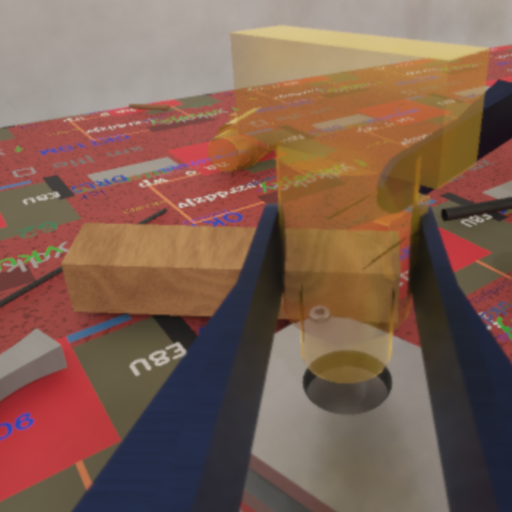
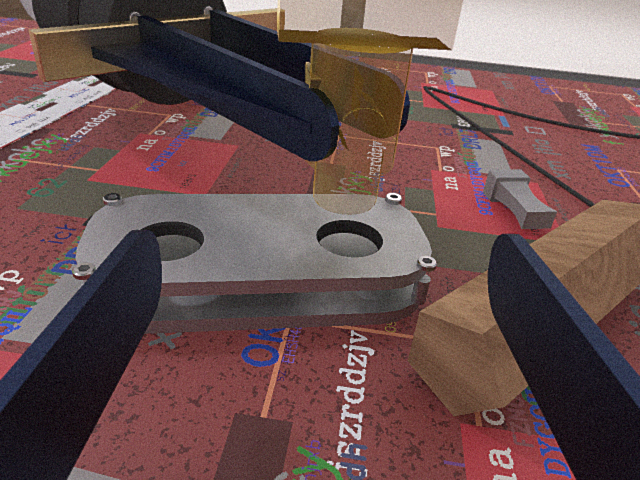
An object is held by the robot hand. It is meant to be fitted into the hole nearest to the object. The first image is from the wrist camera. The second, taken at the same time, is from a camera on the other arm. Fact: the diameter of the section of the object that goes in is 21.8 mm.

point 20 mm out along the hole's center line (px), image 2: x=356, y=187

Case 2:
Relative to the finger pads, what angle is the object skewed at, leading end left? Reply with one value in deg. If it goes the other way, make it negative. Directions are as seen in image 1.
0
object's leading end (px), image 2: x=344, y=198
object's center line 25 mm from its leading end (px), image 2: x=352, y=129
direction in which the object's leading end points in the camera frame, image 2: [-0.07, 0.83, 0.56]
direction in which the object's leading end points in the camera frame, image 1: [-0.01, 0.90, 0.44]
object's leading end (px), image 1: x=346, y=352
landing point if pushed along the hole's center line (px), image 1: x=346, y=393

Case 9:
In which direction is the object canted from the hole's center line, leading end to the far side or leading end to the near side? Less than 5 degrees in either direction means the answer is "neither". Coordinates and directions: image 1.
neither
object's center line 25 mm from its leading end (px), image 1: x=347, y=264

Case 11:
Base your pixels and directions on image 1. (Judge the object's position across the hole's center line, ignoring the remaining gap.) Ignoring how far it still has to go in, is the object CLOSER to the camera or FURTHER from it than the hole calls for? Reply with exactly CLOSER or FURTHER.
CLOSER

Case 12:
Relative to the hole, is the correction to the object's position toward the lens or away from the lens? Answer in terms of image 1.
Away from the lens
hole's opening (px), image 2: x=349, y=237
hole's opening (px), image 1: x=347, y=380

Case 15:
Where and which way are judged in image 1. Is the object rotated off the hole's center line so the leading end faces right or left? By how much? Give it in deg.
0 degrees

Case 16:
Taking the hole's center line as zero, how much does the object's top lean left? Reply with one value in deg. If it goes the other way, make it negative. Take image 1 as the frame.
0
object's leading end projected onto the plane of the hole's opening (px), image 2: x=340, y=231
